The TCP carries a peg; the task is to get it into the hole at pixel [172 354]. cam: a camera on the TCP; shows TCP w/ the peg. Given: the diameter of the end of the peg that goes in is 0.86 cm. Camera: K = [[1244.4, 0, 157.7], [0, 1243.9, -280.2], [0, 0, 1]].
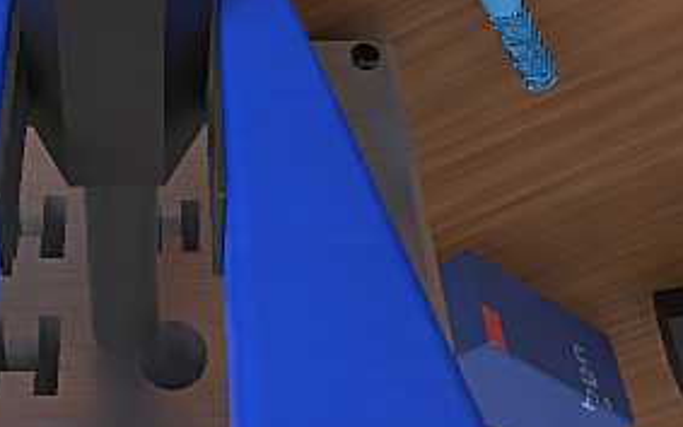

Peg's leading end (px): [124, 322]
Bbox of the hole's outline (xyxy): [137, 320, 207, 390]
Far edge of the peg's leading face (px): [125, 290]
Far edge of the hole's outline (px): [171, 320]
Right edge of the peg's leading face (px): [158, 321]
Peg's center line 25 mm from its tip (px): [121, 204]
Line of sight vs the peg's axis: 29.4°
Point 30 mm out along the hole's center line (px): [174, 215]
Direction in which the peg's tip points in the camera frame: [0.00, 0.82, 0.57]
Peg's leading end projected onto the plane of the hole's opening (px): [125, 339]
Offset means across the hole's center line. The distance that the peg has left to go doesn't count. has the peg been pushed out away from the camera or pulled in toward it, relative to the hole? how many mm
pushed out away from the camera, 2.0 mm
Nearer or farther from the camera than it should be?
farther
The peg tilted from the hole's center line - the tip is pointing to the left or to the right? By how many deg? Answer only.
0.1° right
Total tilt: 0.1°
